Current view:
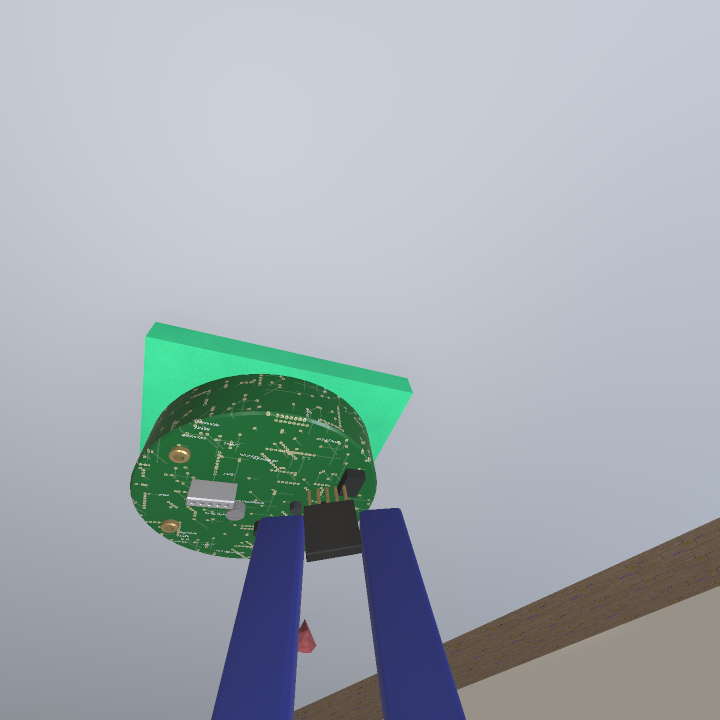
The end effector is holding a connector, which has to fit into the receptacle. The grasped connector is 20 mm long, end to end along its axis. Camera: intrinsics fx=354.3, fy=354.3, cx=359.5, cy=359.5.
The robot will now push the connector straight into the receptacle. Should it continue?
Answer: Not yet. Swing the connector's back end 5 deg farther from the camera, pivoting on its tip. Twist it 19 deg clockwise, as seen from its back end. Shift the connector 34 mm left and 20 mm farther from the camera. Then guide it straight in.
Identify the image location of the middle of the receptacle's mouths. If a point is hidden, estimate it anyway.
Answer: (210, 504)
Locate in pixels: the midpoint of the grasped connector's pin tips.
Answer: (326, 488)
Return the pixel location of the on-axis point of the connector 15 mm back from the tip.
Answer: (332, 536)
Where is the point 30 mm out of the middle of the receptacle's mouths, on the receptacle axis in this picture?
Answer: (184, 612)
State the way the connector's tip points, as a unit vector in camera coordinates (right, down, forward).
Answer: [-0.18, -0.50, 0.85]
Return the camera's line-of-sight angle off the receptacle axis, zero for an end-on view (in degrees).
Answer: 57 deg
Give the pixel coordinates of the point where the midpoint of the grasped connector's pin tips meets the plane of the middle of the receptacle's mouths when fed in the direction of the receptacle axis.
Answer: (325, 465)
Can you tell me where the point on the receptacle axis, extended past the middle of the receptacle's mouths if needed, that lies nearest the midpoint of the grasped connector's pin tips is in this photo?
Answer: (204, 528)
